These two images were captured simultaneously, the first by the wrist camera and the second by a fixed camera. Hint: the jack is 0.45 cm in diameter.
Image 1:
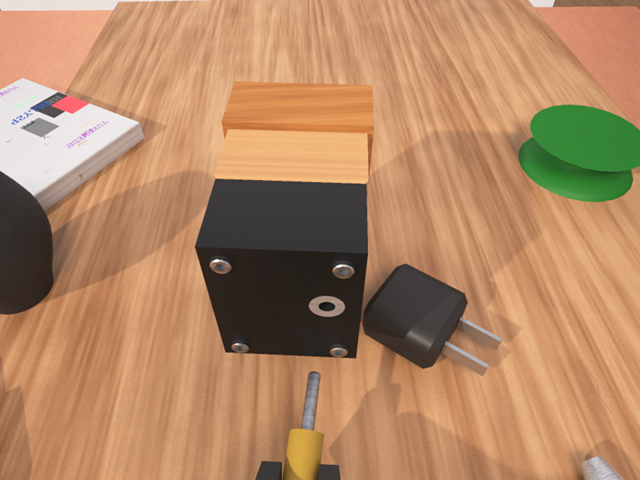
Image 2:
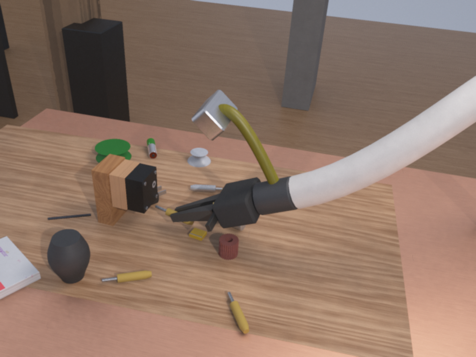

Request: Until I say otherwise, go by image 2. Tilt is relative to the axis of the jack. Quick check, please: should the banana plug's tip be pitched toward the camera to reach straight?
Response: No
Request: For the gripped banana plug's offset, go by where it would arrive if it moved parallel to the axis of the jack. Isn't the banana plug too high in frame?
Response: No
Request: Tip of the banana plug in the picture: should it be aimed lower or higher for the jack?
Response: lower
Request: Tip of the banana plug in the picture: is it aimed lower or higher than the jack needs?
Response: higher
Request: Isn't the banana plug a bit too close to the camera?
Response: No
